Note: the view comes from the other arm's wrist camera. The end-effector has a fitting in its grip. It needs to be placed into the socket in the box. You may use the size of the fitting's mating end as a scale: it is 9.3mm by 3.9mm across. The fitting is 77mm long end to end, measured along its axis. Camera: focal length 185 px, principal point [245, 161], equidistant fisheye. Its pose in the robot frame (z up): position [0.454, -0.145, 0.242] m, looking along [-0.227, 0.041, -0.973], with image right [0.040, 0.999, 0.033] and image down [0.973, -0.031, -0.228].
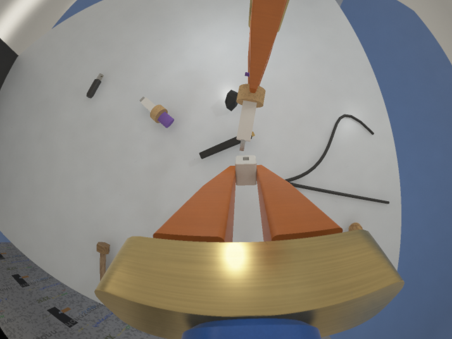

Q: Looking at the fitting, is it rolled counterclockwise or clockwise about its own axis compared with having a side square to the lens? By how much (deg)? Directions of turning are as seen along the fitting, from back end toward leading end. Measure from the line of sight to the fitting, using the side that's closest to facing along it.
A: Hard to tell from this view: probably between 33 degrees clockwise and 10 degrees counterclockwise. I'd look again from closer, or from another side.

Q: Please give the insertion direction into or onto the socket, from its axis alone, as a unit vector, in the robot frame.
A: [0.85, 0.01, -0.53]

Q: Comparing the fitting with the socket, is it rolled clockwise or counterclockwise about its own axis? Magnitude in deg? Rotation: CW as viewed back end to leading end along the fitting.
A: Can't tell exactly from this view: somewhere between 33 degrees clockwise and 10 degrees counterclockwise. A closer look or another angle would help.

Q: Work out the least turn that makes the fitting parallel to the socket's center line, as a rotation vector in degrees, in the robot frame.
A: [6, 16, 10]

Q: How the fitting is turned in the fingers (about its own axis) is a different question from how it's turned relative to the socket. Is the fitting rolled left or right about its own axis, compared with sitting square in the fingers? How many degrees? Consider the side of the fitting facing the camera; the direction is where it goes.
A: Can't tell exactly from this view: probably between 35 degrees left and 8 degrees right. I'd look again from closer, or from another side.

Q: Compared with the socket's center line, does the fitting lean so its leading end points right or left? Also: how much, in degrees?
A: Left, 12 degrees

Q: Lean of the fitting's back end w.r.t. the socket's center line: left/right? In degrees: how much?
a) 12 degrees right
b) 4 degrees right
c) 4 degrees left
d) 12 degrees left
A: a

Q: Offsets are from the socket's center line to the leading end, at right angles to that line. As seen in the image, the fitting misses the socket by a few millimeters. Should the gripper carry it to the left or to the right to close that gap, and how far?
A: To the right, 4 mm

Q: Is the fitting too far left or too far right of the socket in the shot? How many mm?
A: Left, 4 mm

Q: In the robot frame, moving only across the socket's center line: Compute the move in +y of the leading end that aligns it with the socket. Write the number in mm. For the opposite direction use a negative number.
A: +4

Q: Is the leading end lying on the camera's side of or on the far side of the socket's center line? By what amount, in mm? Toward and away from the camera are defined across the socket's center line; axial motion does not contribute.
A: Can't tell exactly from this view: probably between 14 mm to the camera's side and 1 mm to the camera's side. A closer look or another angle would help.

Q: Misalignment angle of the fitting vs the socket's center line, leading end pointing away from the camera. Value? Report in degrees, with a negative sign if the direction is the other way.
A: -17

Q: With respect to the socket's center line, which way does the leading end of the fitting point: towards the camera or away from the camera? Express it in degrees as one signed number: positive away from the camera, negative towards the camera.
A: -17

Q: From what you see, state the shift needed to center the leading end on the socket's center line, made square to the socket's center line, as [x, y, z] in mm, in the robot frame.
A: [-3.9, 3.9, -6.2]

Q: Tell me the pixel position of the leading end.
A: [241, 150]

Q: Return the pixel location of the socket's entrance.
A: [245, 158]

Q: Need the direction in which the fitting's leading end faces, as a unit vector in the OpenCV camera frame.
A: [-0.17, 0.99, 0.03]

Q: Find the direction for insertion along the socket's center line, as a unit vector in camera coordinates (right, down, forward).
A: [0.03, 0.95, 0.32]

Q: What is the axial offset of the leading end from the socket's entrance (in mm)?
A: 9 mm

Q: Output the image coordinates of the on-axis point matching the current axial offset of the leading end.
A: [245, 148]

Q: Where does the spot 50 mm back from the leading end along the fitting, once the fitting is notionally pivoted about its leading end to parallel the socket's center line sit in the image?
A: [239, 91]

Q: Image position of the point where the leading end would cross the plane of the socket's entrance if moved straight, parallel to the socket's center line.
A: [241, 161]

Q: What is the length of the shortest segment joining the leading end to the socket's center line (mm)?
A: 8 mm
